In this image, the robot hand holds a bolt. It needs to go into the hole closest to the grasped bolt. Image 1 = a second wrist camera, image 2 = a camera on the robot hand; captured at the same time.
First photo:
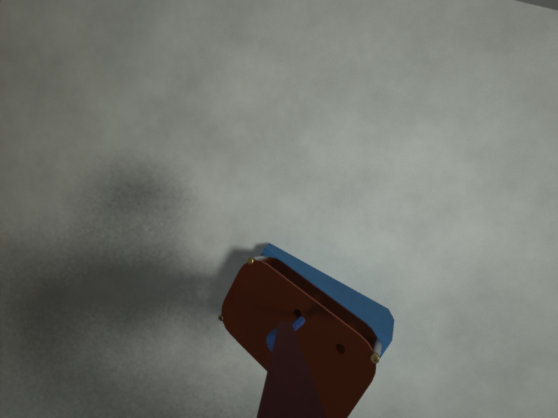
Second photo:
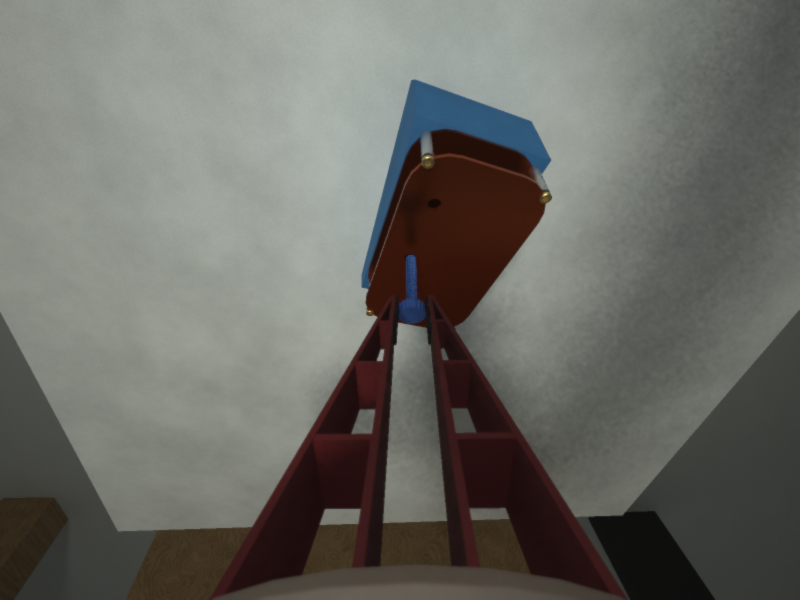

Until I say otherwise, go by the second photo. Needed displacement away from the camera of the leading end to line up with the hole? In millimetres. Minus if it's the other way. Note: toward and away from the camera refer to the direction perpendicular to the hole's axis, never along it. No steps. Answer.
5.9

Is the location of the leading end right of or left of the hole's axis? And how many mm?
0.2 mm right

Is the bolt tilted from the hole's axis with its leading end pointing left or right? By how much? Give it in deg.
0 deg

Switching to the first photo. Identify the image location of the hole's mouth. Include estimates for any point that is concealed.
[297, 313]

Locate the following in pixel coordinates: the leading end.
[301, 320]

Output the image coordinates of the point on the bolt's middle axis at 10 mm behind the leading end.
[295, 325]

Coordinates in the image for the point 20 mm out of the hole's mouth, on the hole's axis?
[284, 323]

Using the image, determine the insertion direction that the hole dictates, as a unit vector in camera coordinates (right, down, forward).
[0.44, 0.06, 0.89]

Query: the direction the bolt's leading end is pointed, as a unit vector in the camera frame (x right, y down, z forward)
[0.44, 0.06, 0.89]

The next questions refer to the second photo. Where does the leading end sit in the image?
[411, 258]

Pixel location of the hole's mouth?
[410, 258]

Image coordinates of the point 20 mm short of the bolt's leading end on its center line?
[411, 287]

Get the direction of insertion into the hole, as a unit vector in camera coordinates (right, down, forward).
[0.00, -0.78, 0.63]

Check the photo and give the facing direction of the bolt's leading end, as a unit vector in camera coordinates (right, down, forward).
[0.00, -0.78, 0.63]

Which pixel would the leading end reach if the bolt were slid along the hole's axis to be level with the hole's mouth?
[410, 249]

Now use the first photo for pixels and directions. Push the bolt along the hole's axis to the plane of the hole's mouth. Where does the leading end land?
[304, 317]

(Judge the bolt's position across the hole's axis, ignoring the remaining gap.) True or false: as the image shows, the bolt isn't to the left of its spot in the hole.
True

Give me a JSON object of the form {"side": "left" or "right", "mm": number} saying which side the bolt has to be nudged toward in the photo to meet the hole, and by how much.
{"side": "left", "mm": 5.7}

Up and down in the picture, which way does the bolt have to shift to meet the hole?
Up

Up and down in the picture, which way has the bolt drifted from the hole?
Down
